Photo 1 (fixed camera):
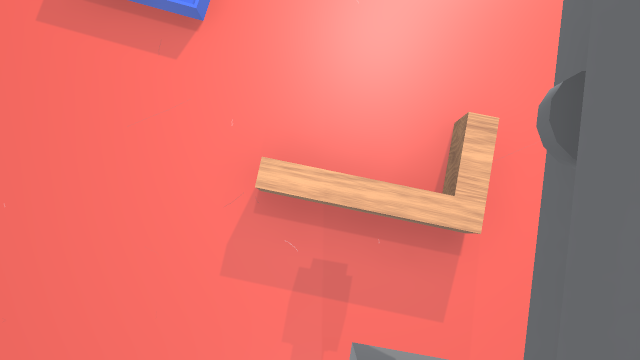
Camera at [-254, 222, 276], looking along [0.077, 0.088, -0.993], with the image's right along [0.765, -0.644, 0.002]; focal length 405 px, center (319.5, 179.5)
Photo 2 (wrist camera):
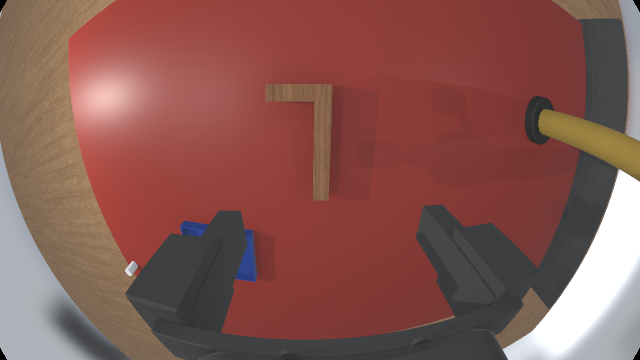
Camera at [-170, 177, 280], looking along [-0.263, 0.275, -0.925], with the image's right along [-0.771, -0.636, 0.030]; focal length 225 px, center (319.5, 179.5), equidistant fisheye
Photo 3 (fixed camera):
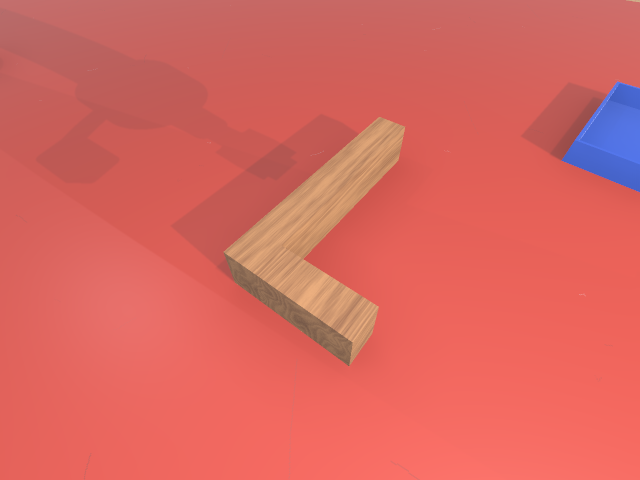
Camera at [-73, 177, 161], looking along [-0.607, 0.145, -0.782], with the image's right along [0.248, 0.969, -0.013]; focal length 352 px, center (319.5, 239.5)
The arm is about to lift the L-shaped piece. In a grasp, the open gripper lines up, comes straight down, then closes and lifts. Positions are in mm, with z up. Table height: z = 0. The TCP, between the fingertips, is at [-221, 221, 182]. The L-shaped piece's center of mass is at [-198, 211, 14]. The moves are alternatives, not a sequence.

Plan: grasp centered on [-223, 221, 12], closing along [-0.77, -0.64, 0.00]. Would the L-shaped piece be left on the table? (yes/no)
no

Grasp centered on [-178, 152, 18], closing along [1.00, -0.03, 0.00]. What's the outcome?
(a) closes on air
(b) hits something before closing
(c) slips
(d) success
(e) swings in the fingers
c

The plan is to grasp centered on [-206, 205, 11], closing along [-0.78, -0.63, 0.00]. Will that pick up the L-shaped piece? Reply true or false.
true

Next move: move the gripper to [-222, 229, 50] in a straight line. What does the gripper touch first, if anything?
Nothing

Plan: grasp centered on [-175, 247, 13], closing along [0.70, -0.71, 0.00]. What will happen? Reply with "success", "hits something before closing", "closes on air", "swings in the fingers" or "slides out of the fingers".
hits something before closing

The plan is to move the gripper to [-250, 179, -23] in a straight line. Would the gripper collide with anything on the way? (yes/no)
yes

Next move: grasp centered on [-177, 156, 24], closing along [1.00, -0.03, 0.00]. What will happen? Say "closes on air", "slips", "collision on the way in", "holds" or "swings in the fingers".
slips

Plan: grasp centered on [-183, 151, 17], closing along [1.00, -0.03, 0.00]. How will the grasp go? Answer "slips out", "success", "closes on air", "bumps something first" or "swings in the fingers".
slips out

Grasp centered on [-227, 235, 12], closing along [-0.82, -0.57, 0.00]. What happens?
It's held firmly, and lifts cleanly.

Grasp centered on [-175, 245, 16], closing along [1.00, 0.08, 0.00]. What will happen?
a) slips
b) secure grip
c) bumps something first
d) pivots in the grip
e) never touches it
c

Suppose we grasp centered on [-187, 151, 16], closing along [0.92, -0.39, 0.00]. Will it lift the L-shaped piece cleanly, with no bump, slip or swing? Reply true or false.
false

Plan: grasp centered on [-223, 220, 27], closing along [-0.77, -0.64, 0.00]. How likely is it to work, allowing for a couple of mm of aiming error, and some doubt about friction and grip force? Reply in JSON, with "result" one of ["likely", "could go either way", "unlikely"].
{"result": "could go either way"}
